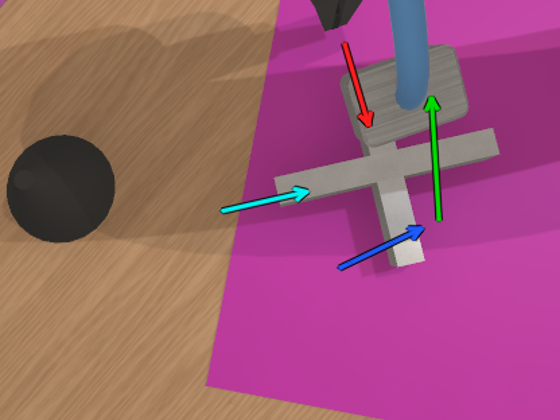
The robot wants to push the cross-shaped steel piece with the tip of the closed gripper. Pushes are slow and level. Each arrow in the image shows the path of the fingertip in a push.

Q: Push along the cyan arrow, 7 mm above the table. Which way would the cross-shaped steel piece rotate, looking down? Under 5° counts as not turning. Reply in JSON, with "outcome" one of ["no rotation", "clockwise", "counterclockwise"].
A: {"outcome": "no rotation"}
